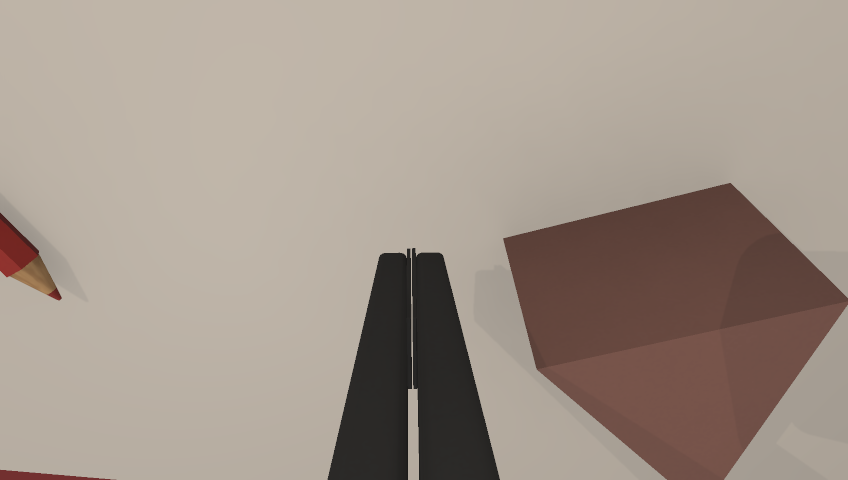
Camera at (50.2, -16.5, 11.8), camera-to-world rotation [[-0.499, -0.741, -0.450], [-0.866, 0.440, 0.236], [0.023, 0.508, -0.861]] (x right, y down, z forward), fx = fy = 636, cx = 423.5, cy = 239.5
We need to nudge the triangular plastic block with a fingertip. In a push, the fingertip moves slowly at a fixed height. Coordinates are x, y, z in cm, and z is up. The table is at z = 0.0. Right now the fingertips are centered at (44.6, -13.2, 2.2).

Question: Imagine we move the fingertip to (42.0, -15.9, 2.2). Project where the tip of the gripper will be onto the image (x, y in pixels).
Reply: (602, 317)

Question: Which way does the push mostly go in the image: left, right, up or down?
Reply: right

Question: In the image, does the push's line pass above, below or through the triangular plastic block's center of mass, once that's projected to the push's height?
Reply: Through it

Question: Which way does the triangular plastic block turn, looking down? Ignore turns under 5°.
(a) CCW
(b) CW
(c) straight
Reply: c

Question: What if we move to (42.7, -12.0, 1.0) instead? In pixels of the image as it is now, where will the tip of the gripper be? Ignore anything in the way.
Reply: (405, 336)

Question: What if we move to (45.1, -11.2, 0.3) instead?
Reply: (314, 254)

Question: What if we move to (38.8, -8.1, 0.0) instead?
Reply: (354, 467)
